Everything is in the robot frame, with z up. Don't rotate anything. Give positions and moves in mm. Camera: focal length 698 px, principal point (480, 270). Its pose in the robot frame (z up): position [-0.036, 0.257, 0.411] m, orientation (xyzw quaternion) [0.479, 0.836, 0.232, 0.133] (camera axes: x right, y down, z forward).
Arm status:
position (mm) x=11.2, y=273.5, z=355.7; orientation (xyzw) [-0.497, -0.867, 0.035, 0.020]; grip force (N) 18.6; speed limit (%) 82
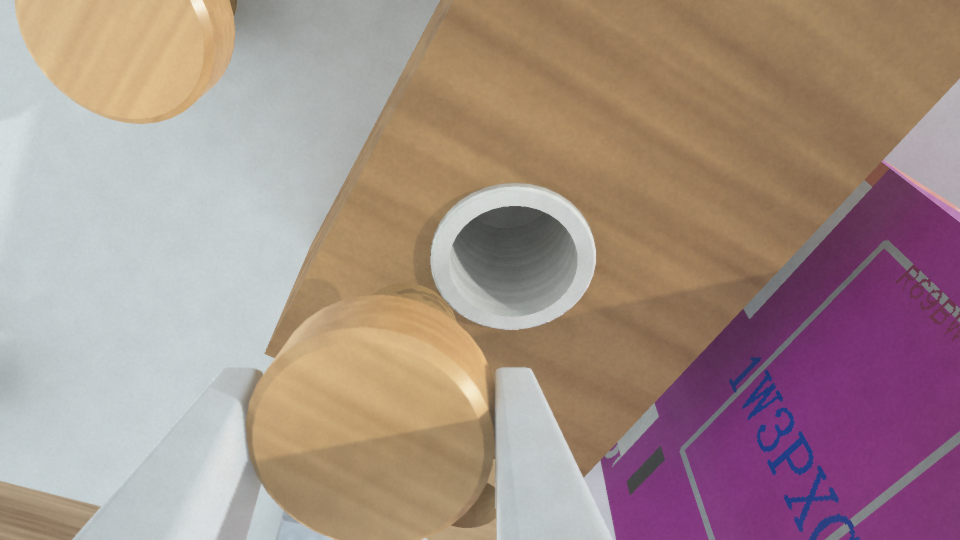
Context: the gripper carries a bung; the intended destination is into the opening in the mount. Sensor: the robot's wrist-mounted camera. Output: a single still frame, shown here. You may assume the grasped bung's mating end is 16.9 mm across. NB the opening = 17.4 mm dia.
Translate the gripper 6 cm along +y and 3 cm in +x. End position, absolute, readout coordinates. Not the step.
x=41.2, y=333.5, z=355.7
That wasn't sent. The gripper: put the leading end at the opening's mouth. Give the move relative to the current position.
x=-12.5, y=8.9, z=-6.7
